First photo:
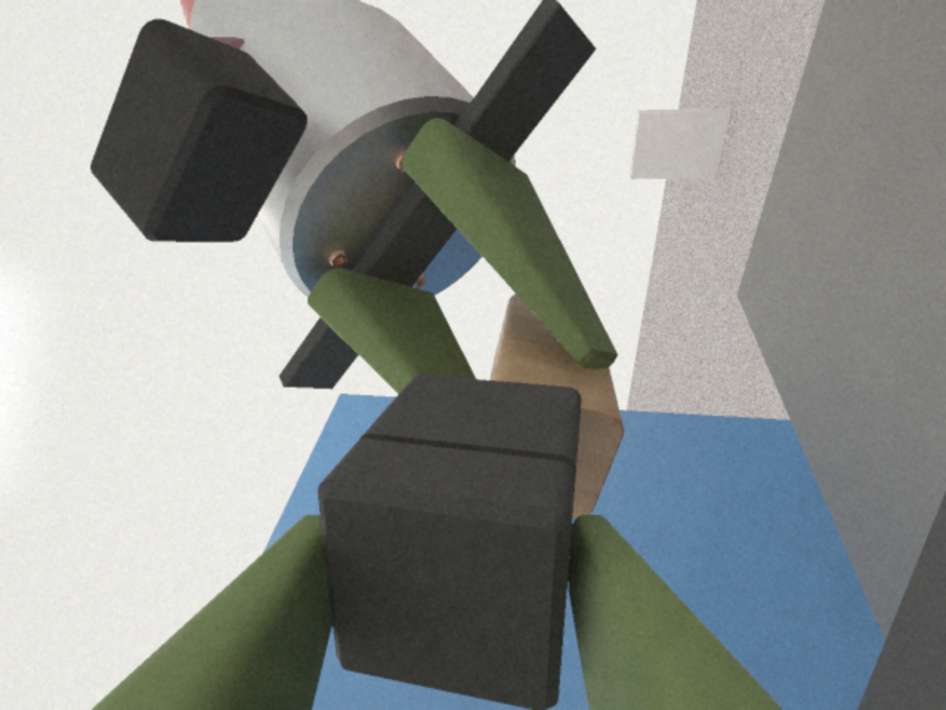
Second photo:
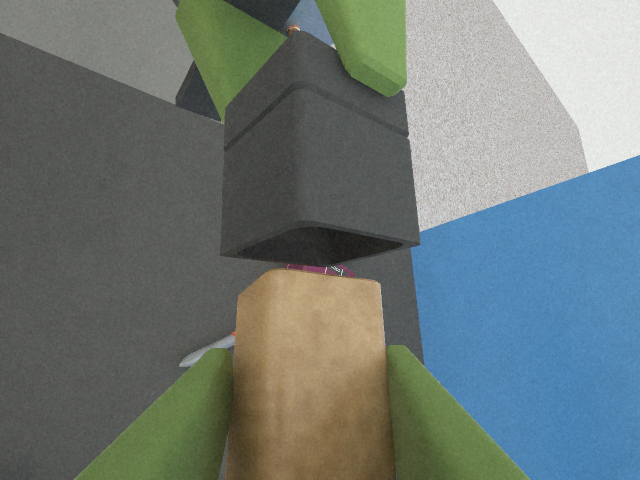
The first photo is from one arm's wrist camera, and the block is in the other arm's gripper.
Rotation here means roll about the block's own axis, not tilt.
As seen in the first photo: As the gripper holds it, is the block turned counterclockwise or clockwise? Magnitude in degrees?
counterclockwise, 27°
